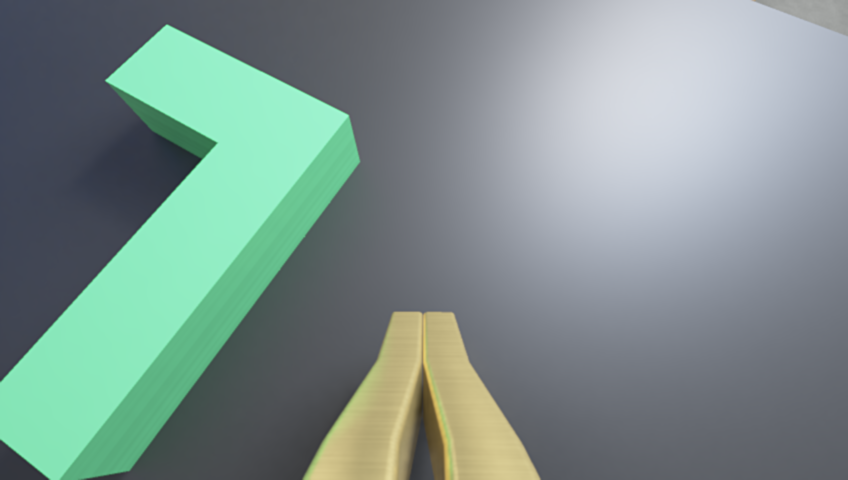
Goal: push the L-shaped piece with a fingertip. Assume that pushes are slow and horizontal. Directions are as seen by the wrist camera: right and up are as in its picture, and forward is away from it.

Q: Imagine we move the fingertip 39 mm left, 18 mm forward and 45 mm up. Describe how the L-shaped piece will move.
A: It slides, and turns counterclockwise by about 20° (seen from above).
